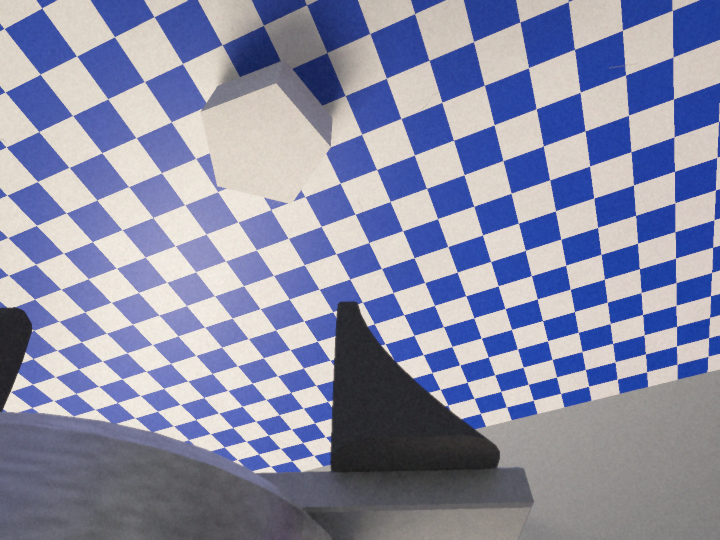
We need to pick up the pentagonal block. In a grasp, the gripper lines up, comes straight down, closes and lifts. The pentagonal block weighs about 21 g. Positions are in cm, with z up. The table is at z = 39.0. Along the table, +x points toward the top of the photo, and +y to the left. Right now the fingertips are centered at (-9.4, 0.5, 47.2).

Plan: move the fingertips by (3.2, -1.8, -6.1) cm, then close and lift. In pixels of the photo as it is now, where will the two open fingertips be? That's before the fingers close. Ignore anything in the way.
(152, 90) and (399, 87)

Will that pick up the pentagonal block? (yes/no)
no

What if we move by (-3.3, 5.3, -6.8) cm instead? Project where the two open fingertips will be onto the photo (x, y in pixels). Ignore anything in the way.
(14, 257) and (203, 254)

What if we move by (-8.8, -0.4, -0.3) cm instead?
(148, 499) and (355, 494)

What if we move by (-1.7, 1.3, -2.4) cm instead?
(50, 302) and (296, 298)
